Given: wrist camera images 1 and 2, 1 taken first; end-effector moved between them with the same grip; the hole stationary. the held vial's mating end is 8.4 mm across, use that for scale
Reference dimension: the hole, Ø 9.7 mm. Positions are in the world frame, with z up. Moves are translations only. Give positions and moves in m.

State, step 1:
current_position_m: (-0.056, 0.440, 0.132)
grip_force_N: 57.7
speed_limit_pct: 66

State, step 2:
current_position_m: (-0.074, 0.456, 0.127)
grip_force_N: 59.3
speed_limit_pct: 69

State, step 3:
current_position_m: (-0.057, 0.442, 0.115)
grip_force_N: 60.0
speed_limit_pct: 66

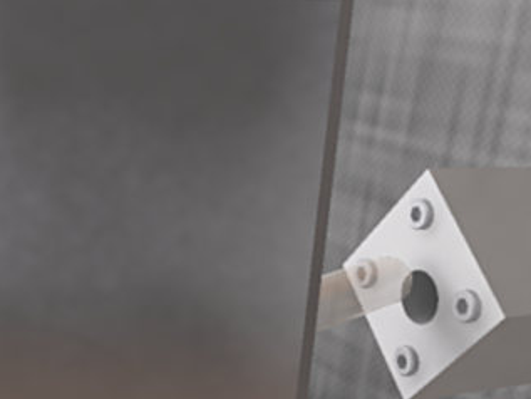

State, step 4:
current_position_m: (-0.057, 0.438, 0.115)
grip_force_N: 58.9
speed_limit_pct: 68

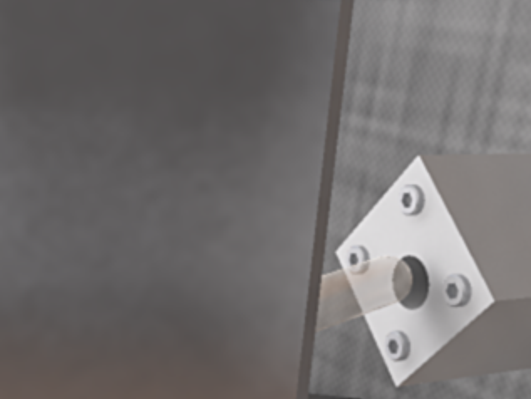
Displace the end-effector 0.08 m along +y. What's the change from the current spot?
(0.000, 0.080, 0.000)
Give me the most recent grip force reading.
58.9 N
